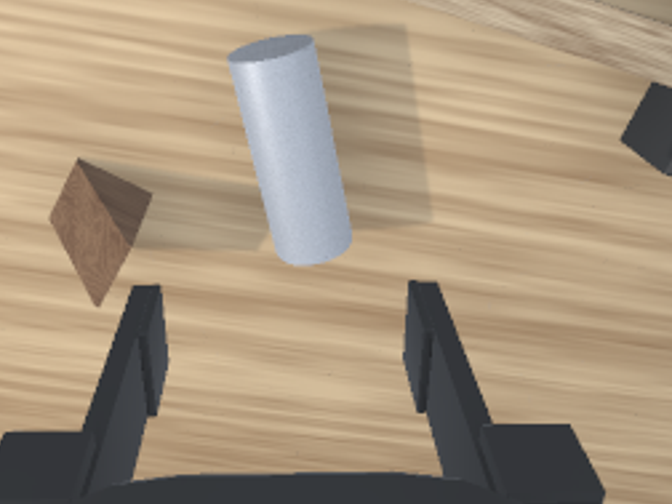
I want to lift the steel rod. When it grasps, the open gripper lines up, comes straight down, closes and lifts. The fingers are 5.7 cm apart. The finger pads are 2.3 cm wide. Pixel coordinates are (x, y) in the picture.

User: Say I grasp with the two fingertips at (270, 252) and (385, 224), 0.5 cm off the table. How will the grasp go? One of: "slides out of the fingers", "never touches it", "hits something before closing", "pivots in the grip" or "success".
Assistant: pivots in the grip
